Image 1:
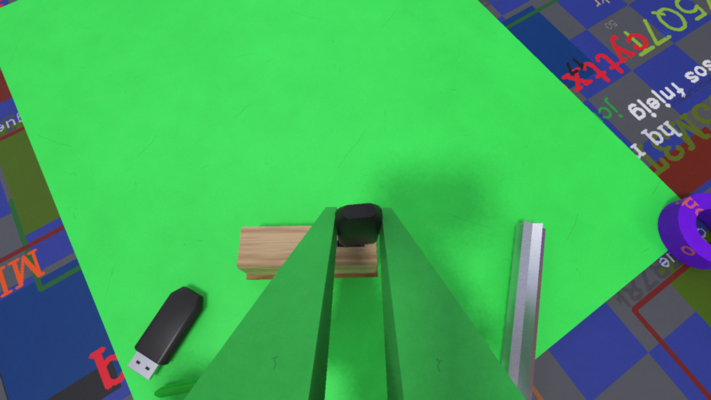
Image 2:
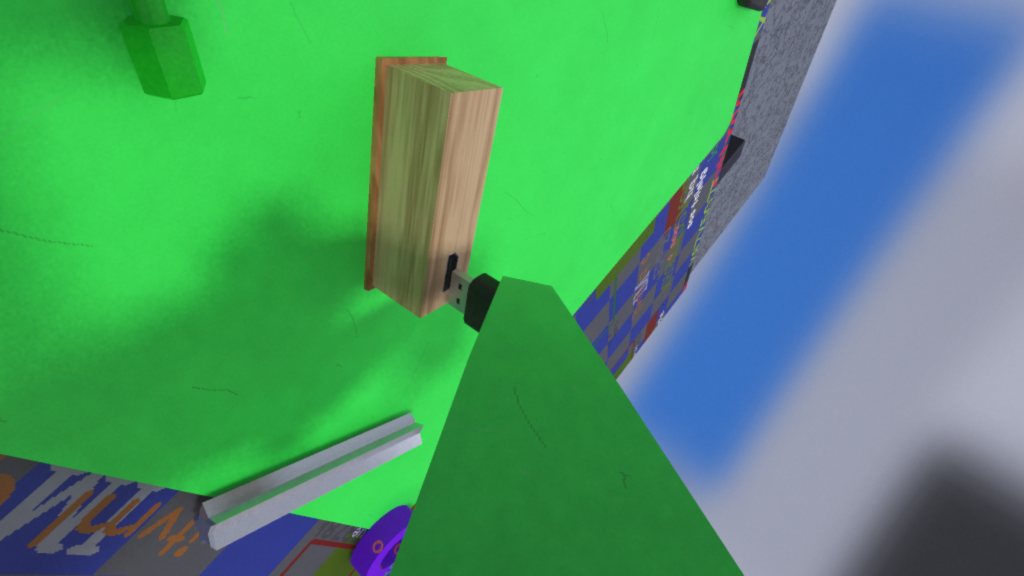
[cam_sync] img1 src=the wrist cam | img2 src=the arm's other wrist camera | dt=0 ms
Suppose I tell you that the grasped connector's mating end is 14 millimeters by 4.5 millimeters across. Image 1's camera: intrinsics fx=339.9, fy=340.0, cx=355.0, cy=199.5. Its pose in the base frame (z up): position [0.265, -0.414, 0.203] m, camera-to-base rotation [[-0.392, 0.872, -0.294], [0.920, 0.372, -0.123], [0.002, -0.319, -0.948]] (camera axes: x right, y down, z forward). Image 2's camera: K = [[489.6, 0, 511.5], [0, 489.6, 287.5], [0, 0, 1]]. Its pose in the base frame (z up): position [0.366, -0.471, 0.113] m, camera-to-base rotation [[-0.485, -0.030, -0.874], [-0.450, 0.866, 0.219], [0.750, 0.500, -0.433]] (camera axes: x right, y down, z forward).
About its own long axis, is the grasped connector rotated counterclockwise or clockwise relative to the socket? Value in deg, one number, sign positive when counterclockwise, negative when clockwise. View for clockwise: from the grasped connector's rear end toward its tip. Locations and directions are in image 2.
4

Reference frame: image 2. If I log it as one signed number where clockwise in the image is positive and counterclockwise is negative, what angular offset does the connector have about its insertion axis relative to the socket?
-4°

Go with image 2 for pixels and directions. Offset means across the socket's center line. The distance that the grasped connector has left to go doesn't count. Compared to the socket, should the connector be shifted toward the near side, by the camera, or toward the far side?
Toward the near side, 2.2 mm.

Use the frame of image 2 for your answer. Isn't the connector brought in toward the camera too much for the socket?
No

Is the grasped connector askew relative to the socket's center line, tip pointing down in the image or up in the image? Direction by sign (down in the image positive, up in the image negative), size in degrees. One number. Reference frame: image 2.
-1

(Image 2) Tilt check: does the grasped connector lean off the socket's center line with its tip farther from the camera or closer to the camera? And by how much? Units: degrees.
0 degrees
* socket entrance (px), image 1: [350, 241]
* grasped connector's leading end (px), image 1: [357, 241]
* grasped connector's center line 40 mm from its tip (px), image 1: [358, 216]
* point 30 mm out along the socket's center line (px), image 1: [349, 224]
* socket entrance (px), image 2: [450, 271]
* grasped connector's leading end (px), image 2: [454, 284]
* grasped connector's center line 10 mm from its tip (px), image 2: [476, 299]
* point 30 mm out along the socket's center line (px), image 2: [522, 316]
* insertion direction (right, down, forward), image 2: [-0.79, -0.48, 0.38]
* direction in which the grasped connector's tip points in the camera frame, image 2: [-0.78, -0.48, 0.39]
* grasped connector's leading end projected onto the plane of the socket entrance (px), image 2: [448, 281]
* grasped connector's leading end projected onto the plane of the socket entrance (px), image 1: [357, 242]
